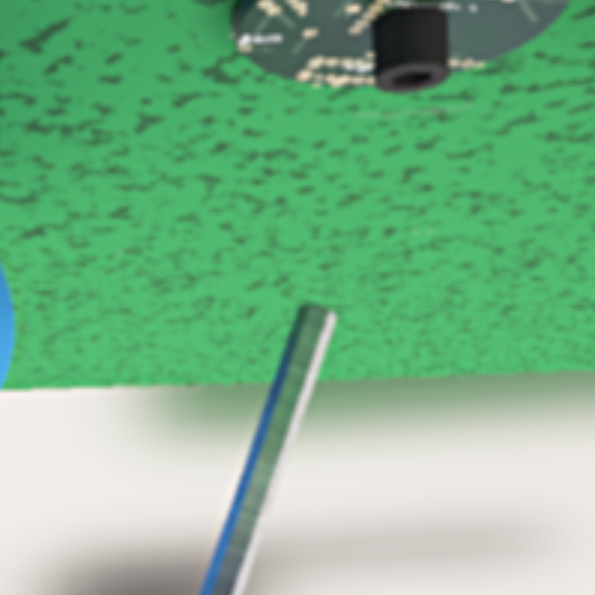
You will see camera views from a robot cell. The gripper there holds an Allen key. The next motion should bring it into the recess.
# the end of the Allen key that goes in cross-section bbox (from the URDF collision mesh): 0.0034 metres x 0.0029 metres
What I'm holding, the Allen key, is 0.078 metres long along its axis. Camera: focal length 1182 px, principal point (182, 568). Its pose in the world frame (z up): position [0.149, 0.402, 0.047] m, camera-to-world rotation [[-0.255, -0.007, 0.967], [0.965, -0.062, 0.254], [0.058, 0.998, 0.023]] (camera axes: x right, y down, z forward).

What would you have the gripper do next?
Swing the Allen key's tail end 21° right and 9° farther from the camera, pivoting on its leading end. Turn it 11° clockwise, as seen from its tail end. Move the Allen key 9.1 mm right and 6.1 mm farther from the camera. Then slide it straight in.
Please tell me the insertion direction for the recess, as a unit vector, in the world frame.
[0.00, 0.00, -1.00]
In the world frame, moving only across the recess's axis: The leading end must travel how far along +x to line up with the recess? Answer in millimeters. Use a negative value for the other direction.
+1.8
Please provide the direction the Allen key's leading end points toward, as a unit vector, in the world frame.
[-0.01, 0.39, -0.92]
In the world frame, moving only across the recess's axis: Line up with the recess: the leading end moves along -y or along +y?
+y
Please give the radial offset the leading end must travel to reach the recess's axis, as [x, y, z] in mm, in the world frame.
[1.8, 10.8, 0.0]
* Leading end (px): (318, 309)
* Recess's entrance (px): (411, 79)
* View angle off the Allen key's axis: 72°
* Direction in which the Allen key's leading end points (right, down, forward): [0.33, -0.94, 0.07]
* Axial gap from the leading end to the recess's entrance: 20.7 mm
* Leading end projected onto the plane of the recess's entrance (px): (304, 65)
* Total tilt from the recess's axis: 23°
